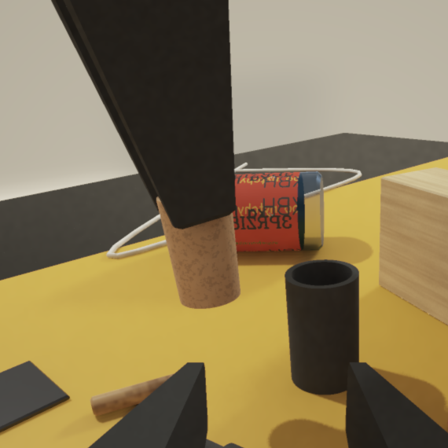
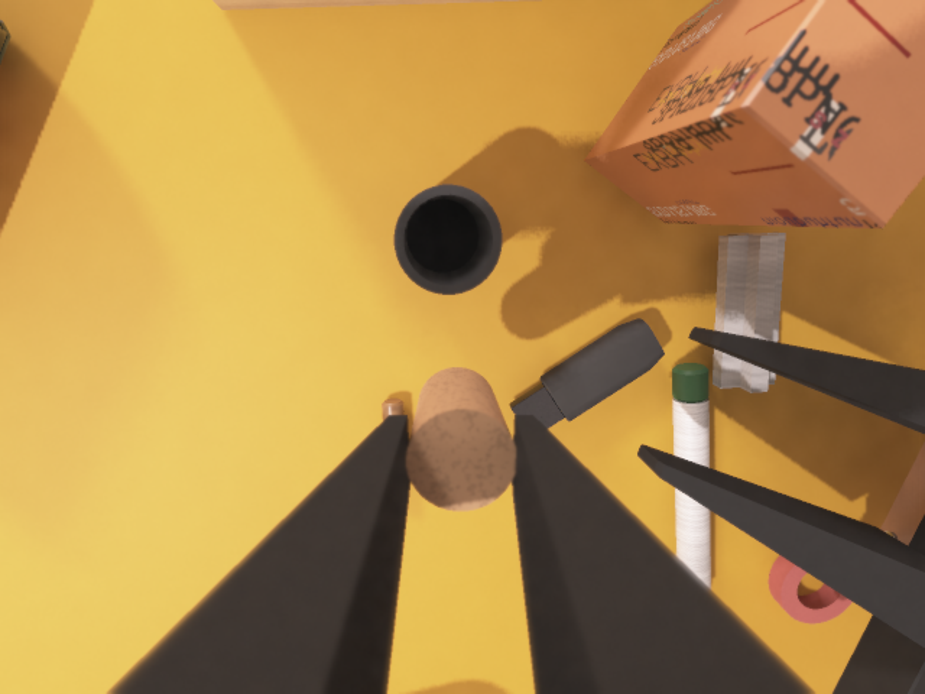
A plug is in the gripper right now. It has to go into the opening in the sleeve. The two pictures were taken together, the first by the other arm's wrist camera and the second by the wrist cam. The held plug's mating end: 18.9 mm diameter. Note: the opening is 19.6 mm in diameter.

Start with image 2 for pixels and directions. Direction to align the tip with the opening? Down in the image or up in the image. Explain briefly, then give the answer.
Tip at (456, 404), opening at (448, 240)
Gap along the axis ≈ 1.4 mm
Pushed straight in, it lands at (456, 402)
Its miss has a component of 161.2 px down in the image
Scale that way ≈ 4.34 px/mm
Offset = 161.2 / 4.34 = 37.1 mm
Answer: Up
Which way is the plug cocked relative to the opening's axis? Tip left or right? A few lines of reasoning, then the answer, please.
Tip at (456, 404)
30 mm back along its center line: (461, 460)
If it were straight, that would be at (467, 457)
The difference has a component of 6.2 px left
At about 5.53 px/mm, that's 6.2 / 5.53 = 1.1 mm
Its back end leans asin(1.1 / 30) = 2° that way, so its tip points right
Answer: Right
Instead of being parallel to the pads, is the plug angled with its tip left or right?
Left
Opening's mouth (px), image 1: (321, 273)
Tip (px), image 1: (210, 295)
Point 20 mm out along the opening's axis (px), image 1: (319, 212)
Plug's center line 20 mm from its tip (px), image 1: (199, 230)
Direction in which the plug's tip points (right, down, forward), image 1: [0.10, 0.91, 0.41]
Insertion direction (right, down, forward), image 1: [0.07, 0.90, 0.43]
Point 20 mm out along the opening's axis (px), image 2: (454, 245)
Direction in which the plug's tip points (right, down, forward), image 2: [-0.04, -0.24, 0.97]
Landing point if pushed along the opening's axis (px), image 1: (211, 300)
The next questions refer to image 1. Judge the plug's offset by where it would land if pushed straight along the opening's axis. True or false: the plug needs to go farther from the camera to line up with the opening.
True
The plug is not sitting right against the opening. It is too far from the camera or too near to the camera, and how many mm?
Too near to the camera, by 13.7 mm.
